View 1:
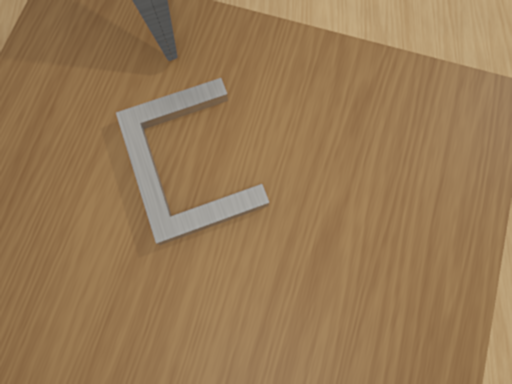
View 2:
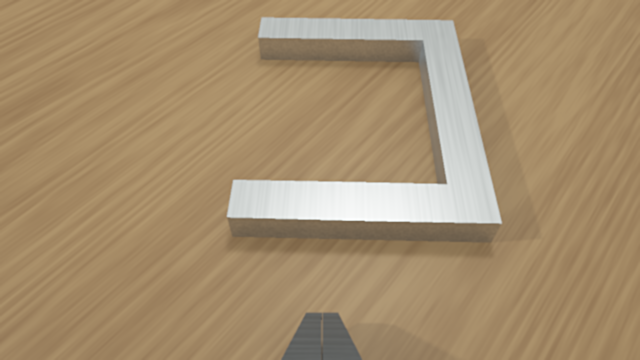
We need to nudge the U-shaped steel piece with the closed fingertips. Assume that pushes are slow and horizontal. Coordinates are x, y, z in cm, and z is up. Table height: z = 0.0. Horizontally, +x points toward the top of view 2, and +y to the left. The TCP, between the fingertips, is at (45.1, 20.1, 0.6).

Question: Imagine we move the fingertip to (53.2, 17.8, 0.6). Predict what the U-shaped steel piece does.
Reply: It slides along with almost no turn.

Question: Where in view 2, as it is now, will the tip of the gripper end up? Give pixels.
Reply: (381, 123)

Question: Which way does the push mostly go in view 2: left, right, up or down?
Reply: up

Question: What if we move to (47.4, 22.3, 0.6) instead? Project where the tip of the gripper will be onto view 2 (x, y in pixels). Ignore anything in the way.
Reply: (249, 257)

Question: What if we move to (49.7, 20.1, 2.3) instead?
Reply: (321, 164)
